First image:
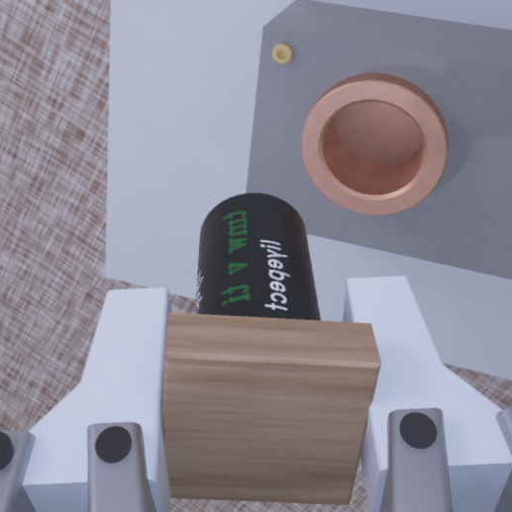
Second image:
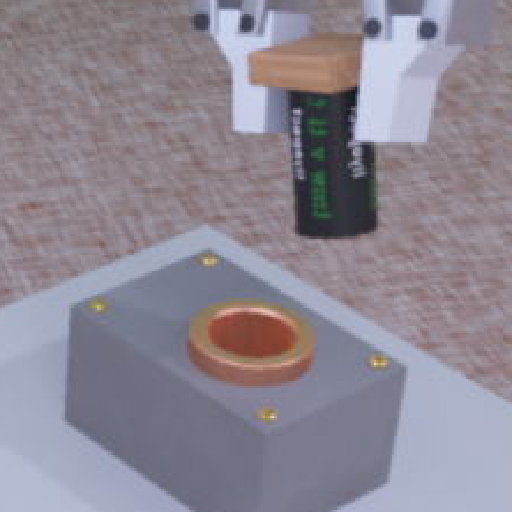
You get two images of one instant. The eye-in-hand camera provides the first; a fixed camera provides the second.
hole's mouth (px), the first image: (371, 150)
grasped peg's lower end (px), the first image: (253, 238)
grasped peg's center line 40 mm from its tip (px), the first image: (261, 400)
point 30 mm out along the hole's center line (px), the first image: (354, 207)
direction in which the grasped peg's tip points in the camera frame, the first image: [-0.01, -0.45, 0.89]
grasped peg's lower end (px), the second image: (336, 228)
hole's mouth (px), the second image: (252, 332)
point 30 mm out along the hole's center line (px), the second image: (263, 233)
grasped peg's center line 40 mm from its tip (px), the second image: (328, 70)
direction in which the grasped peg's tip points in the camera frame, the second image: [0.11, 0.92, 0.37]
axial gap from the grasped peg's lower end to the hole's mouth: 37.1 mm
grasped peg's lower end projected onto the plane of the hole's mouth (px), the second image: (319, 352)
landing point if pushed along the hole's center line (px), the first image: (293, 164)

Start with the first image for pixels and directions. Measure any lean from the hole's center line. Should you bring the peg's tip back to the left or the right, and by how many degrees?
The right, 18°

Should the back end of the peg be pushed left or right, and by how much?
Left, 18°

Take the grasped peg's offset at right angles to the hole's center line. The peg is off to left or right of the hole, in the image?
Left

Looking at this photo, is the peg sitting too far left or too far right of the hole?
It's sitting too far left.

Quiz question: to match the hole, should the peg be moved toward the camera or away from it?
Toward it

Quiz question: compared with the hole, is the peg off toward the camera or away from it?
Away from it

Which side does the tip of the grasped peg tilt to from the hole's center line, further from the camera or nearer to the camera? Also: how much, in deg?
0°

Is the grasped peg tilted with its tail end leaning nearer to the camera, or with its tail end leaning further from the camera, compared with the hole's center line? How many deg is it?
0°
